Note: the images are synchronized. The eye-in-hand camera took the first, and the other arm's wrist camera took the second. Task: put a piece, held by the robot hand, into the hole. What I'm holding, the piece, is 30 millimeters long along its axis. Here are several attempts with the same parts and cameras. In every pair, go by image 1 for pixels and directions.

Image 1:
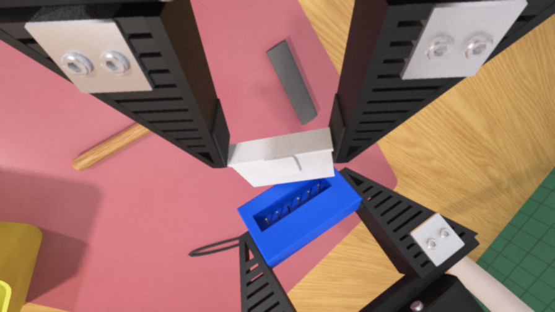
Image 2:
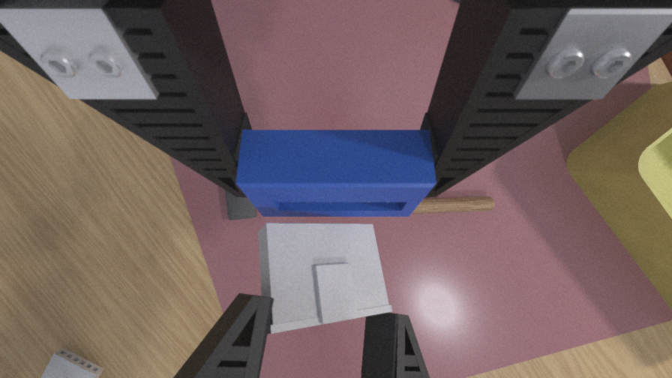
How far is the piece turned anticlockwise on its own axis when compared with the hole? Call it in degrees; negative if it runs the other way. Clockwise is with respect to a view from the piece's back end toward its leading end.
-30
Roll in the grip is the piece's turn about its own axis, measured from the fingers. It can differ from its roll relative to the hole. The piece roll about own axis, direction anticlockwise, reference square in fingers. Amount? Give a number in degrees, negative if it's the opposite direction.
1
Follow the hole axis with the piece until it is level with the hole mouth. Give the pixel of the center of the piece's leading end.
(293, 177)

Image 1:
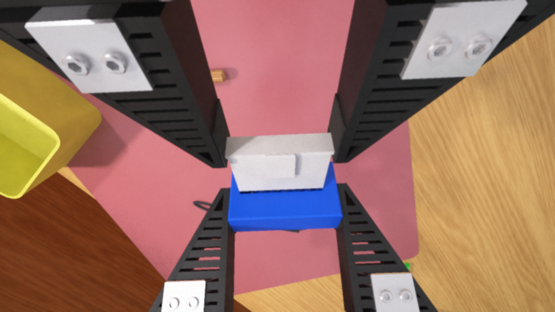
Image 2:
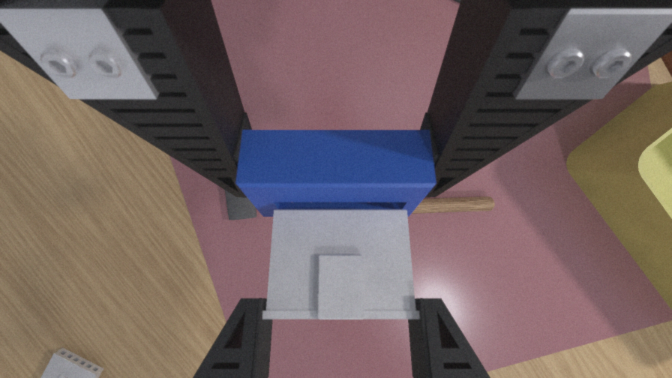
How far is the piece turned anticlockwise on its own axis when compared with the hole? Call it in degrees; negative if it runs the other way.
0
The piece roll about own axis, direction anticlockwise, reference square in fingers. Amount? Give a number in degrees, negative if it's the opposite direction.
0
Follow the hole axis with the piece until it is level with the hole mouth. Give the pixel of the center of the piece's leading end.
(280, 183)

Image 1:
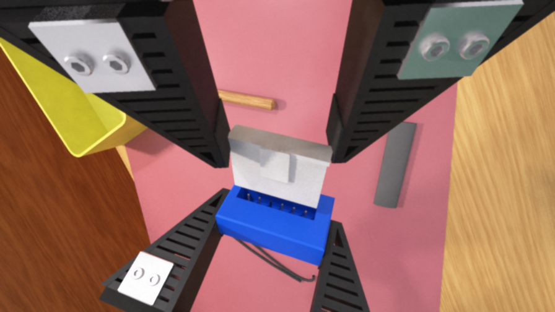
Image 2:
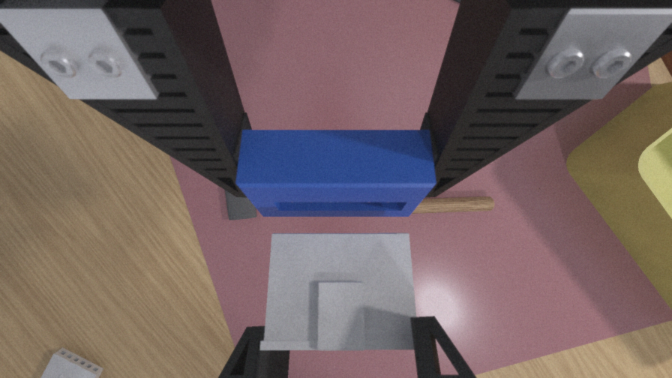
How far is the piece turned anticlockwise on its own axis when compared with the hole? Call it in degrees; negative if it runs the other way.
0
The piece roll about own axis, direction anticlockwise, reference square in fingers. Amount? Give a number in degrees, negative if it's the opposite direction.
-20
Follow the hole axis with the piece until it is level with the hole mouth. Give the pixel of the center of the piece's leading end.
(276, 201)

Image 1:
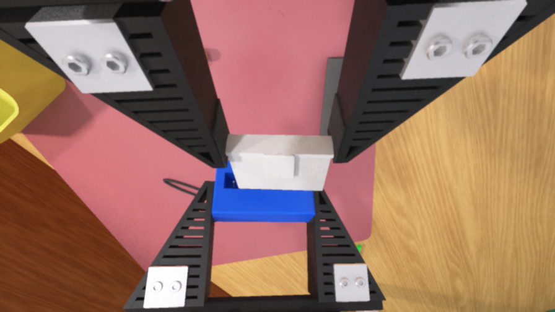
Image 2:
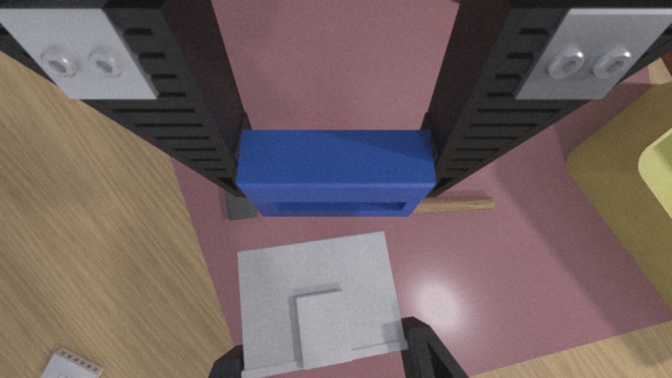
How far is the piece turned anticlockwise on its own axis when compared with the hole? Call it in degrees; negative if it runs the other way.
-4
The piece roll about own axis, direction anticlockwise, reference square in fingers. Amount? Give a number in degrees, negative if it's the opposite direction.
-4
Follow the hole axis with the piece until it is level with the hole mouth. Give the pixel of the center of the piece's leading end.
(277, 190)
